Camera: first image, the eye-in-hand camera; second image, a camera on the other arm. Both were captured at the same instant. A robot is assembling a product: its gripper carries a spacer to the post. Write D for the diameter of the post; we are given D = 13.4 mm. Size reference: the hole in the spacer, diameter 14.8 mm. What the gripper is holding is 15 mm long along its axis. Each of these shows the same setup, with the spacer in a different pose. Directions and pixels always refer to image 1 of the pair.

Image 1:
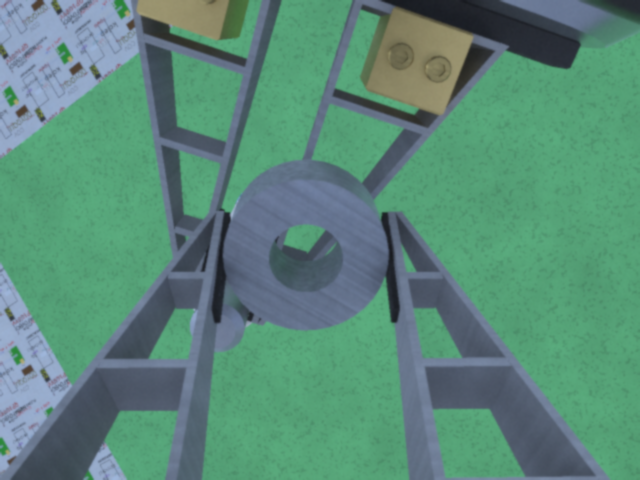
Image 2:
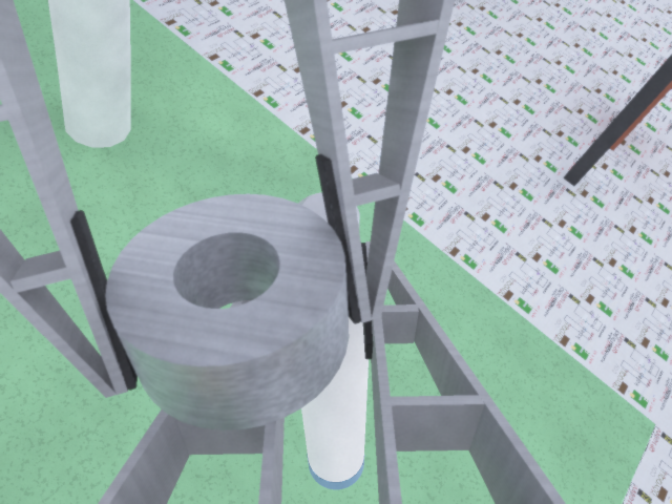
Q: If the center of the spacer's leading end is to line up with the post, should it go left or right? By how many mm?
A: Left, 15.5 mm

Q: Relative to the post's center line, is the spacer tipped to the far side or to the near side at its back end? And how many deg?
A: Far side, 6°

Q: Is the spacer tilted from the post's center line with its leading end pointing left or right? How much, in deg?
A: Left, 1°

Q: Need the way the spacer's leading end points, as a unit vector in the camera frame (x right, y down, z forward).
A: [-0.02, -0.39, 0.92]

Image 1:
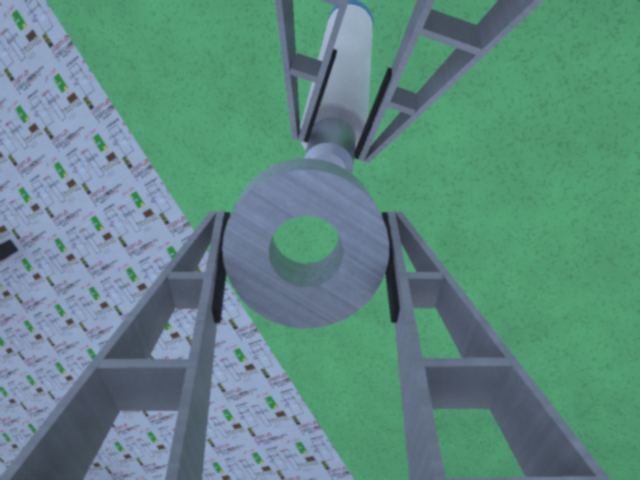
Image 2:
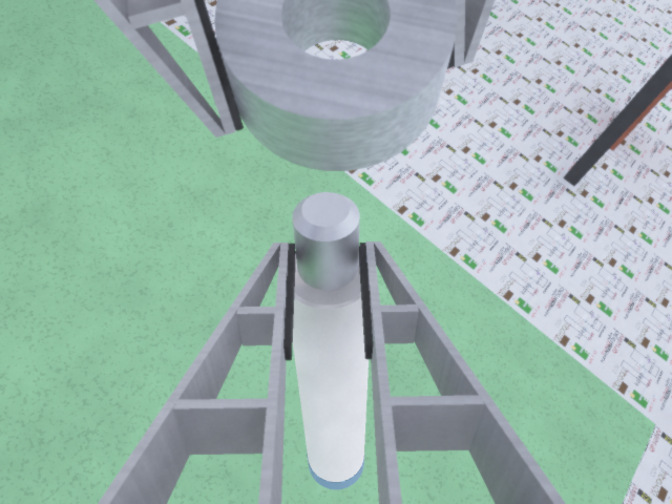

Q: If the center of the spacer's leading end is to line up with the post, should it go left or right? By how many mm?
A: Right, 2.6 mm

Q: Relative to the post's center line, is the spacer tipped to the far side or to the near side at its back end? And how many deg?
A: Near side, 21°

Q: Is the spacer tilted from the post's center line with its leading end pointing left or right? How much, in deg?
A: Left, 3°

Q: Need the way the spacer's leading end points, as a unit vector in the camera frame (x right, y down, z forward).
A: [-0.02, -0.28, 0.96]
